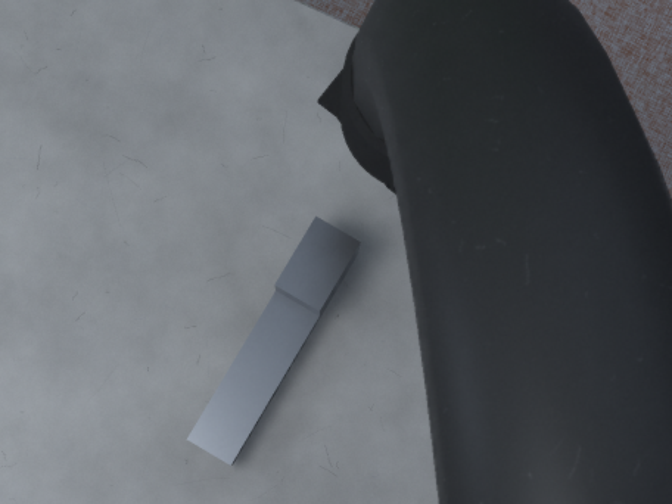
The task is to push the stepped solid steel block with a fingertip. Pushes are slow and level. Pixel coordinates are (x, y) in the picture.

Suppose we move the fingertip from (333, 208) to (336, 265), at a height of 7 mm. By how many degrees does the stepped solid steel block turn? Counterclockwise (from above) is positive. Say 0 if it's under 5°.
-10
